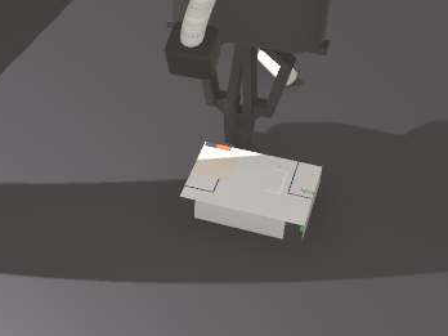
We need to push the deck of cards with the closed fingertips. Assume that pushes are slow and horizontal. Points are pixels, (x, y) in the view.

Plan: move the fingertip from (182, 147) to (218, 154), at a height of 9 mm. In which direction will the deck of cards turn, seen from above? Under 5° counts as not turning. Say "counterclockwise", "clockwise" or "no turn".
clockwise
